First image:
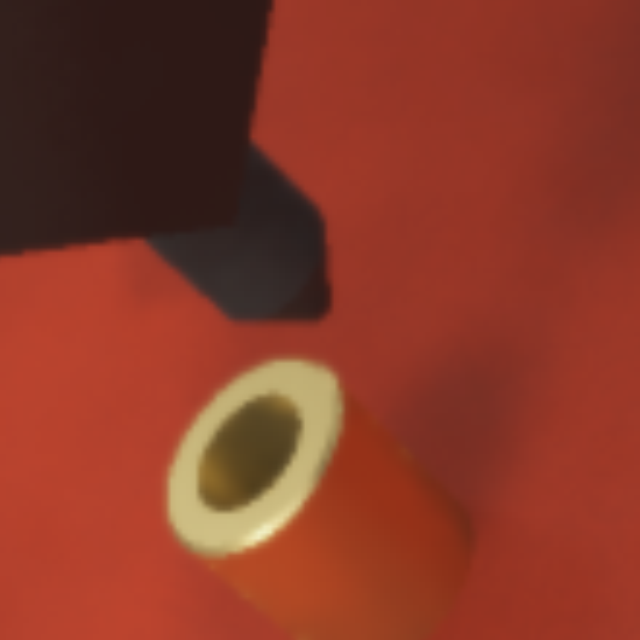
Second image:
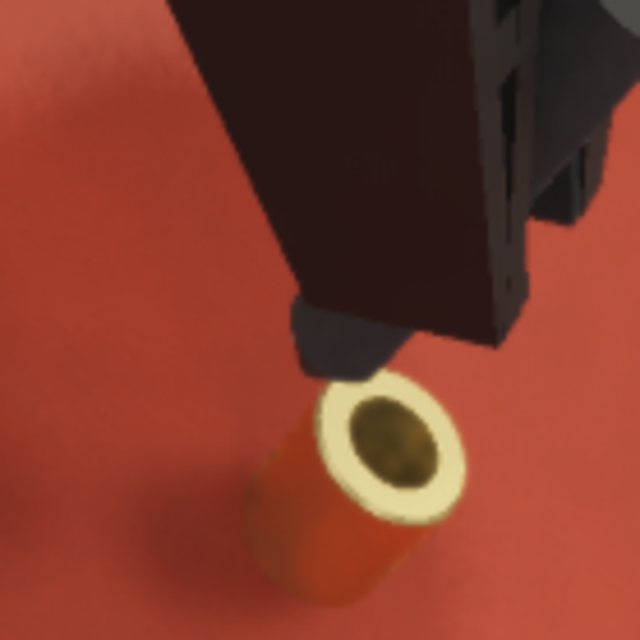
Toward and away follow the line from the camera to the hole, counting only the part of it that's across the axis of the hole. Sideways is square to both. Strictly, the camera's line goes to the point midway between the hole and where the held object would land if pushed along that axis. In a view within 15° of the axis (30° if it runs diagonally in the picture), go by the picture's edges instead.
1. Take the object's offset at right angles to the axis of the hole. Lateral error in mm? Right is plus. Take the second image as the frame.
-8 mm
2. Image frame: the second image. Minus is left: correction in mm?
8 mm
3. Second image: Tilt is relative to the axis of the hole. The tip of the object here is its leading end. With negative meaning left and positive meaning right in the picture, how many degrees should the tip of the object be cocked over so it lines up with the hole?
1.5°
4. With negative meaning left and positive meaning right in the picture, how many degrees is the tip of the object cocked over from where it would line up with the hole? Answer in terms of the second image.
-1.5°
